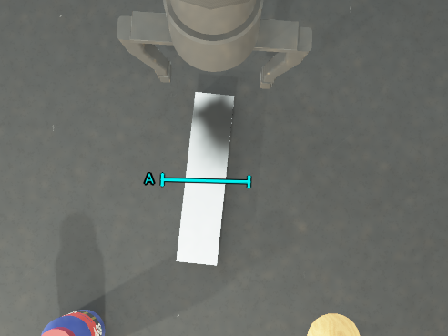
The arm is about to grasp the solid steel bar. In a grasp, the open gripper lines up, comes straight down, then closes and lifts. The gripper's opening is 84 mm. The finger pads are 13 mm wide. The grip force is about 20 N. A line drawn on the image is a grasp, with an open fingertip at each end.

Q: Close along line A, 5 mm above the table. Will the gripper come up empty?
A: No.
